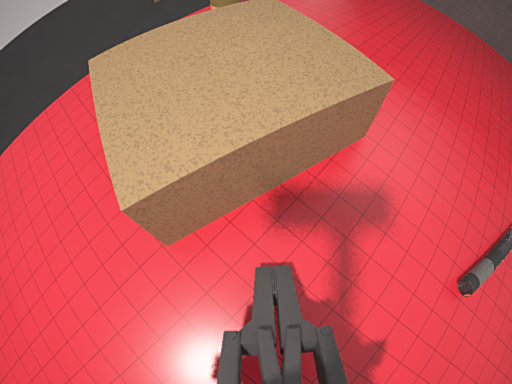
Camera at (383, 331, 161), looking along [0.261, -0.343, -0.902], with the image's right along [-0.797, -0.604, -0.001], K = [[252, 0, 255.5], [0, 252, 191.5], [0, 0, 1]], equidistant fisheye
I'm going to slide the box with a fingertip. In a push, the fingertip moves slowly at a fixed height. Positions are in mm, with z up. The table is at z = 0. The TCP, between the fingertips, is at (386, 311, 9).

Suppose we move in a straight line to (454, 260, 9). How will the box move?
It slides along with almost no turn.

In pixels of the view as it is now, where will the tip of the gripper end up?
(236, 157)

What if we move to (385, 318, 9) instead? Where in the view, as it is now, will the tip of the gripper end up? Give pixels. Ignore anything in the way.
(266, 285)

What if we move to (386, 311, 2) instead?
(271, 275)

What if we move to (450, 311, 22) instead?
(188, 206)
